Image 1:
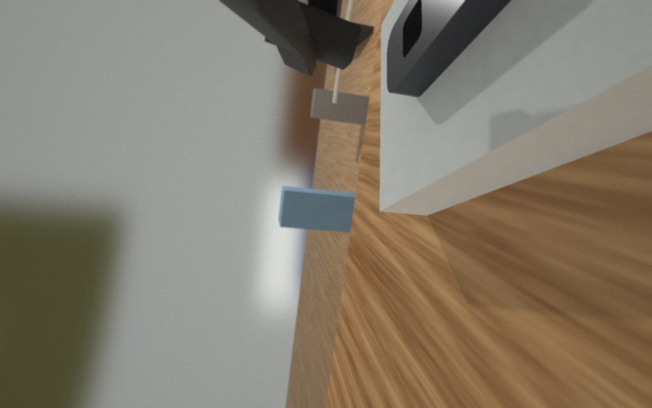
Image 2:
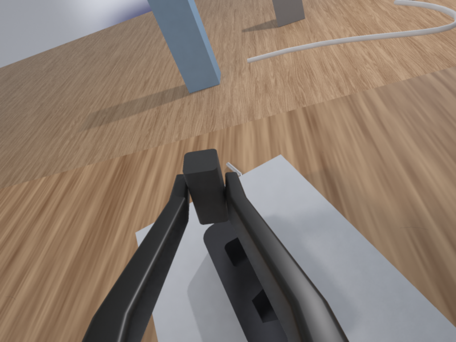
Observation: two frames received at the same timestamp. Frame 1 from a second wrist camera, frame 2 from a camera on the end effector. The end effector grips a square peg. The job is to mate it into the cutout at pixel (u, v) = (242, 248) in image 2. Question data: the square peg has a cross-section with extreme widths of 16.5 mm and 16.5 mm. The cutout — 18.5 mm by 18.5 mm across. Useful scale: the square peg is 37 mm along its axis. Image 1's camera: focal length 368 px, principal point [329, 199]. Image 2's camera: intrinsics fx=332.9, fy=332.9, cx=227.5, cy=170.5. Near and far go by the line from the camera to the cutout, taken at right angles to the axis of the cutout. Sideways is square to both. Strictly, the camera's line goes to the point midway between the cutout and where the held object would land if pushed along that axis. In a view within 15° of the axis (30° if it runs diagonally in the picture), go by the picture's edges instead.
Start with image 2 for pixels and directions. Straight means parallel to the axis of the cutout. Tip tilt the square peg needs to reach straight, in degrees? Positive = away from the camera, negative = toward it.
-4°

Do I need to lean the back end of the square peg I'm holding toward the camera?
No.

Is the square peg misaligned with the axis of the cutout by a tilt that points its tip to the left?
Yes

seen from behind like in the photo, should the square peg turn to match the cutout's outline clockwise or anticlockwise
anticlockwise

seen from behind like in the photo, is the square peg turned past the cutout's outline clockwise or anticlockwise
clockwise

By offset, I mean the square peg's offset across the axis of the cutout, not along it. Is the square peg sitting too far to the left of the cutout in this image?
Yes

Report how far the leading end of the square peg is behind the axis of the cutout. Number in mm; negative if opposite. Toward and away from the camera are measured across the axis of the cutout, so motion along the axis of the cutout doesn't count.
14

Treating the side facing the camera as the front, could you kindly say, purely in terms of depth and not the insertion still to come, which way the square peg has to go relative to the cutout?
Toward the front

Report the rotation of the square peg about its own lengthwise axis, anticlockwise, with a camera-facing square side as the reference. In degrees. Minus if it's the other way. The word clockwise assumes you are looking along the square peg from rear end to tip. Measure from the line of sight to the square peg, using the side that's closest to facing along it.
-11
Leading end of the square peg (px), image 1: [351, 48]
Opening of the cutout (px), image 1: [411, 28]
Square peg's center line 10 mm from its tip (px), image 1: [330, 40]
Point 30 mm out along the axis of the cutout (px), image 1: [343, 15]
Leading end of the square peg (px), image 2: [214, 211]
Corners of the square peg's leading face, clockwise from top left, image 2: [200, 203], [228, 199], [229, 221], [199, 225]
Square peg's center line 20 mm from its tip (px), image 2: [207, 186]
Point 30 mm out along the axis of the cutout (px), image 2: [225, 214]
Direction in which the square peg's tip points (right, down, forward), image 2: [0.16, 0.74, 0.65]
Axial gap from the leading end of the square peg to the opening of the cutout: 22 mm
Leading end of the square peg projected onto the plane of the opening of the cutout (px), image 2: [227, 235]
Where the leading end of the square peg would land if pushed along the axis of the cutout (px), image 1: [398, 57]
